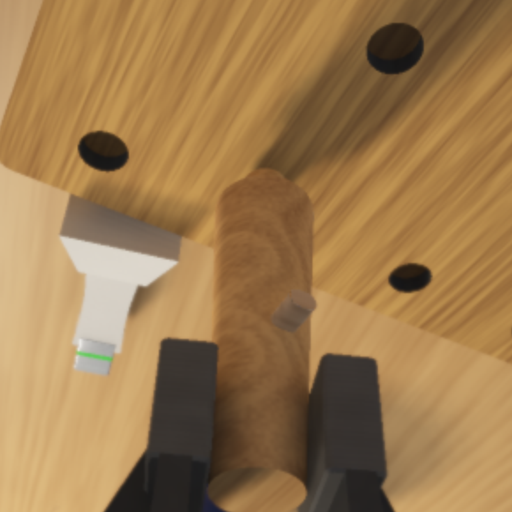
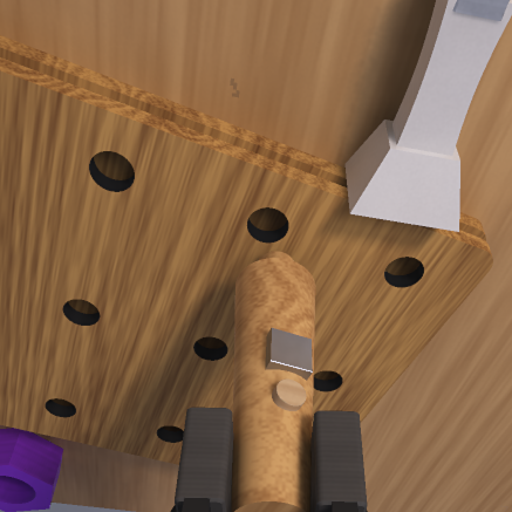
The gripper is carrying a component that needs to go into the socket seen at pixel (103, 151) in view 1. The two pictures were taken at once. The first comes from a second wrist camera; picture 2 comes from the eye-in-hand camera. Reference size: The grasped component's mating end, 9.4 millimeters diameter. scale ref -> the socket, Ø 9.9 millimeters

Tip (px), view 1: (265, 186)
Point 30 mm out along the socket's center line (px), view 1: (77, 262)
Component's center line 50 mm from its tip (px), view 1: (259, 387)
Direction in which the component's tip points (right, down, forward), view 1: [0.02, -0.75, 0.66]
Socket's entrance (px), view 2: (404, 272)
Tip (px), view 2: (275, 265)
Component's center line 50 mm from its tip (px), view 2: (272, 433)
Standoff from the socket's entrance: 1.6 mm
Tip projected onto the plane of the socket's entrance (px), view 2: (276, 261)
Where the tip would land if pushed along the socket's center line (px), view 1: (265, 180)

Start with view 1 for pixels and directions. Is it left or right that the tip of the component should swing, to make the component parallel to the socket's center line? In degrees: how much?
Left, 0.3°

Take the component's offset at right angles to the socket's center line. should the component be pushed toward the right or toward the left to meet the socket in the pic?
toward the left

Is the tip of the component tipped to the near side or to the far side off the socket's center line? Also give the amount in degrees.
Far side, 1.5°

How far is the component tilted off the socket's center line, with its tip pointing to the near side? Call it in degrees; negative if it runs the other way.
-1.5

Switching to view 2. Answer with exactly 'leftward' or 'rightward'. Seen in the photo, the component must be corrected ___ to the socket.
rightward
